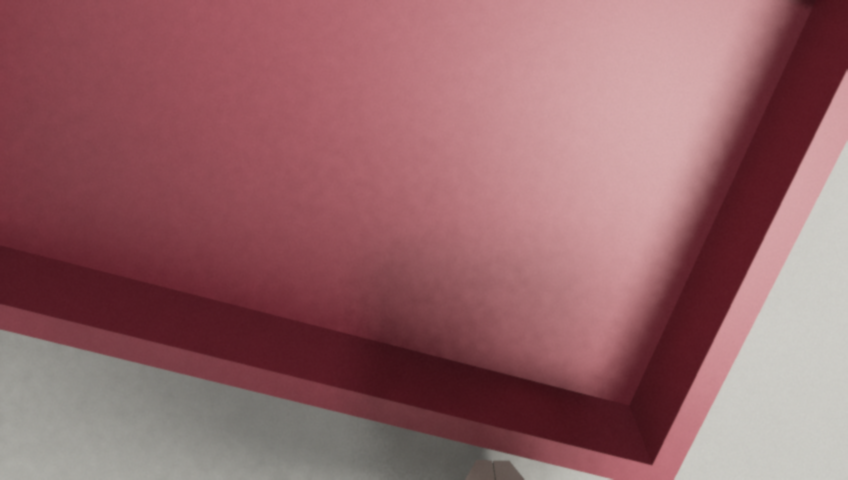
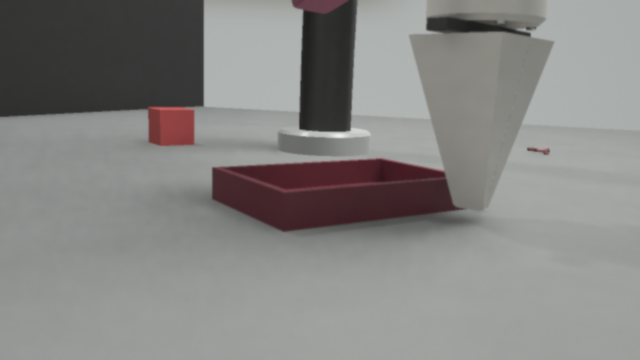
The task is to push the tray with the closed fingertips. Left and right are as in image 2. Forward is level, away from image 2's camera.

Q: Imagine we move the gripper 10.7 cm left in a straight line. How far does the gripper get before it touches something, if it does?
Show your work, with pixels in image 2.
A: Path of the gripper's tip: (470, 208) to (261, 201)
Height above the table: 0.6 cm to 0.6 cm
After 1.2 cm, a finger hits the tray at (437, 179).
Answer: About 1.2 cm
